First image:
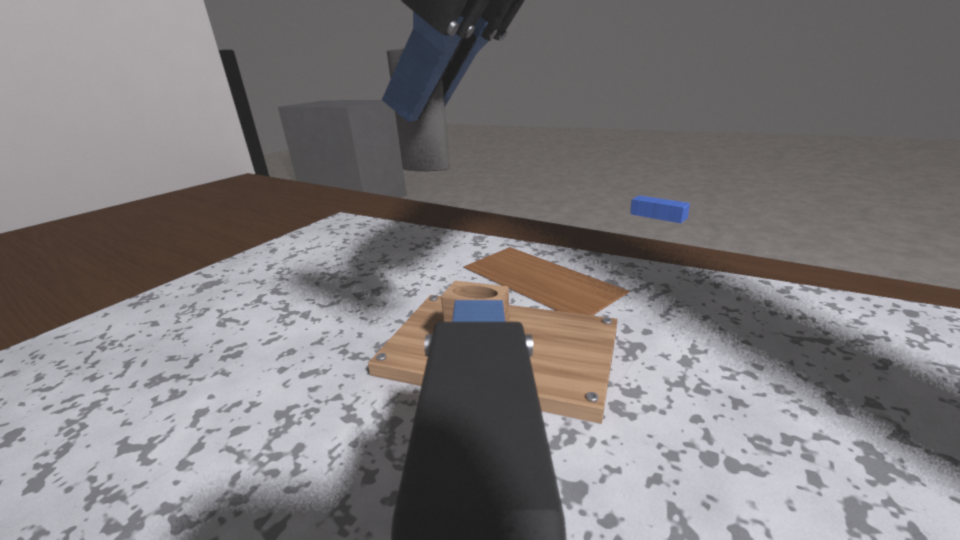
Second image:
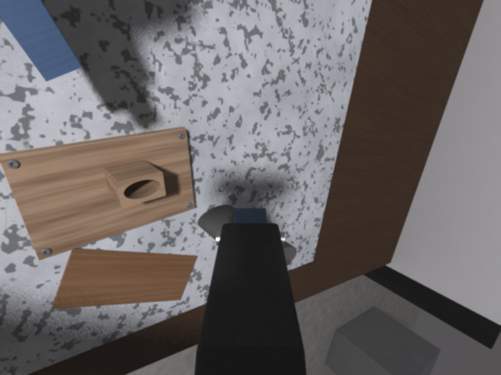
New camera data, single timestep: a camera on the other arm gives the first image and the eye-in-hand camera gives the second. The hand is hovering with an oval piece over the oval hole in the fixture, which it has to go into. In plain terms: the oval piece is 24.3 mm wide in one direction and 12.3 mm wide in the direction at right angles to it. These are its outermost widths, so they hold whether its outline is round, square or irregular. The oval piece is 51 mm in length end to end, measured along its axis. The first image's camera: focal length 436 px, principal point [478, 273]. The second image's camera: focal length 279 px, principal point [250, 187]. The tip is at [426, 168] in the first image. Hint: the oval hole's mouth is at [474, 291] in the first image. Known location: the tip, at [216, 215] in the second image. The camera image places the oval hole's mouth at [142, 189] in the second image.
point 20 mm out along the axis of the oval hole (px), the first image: [472, 256]
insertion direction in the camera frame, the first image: [0.07, 0.89, 0.44]
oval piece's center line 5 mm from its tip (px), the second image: [220, 219]
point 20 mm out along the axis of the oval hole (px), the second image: [153, 198]
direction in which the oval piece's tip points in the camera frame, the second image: [-0.63, -0.34, 0.70]
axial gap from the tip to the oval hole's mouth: 63.3 mm
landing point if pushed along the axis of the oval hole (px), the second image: [170, 182]
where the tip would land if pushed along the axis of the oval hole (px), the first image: [440, 287]
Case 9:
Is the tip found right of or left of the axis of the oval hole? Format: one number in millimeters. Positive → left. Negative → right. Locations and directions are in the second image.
-20.0
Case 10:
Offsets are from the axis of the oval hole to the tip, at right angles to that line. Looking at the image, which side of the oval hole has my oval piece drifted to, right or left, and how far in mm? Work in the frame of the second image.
Right, 20.0 mm
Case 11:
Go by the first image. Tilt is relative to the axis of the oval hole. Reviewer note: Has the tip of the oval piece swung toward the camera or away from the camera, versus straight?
The tip has swung 2.3° toward the camera.
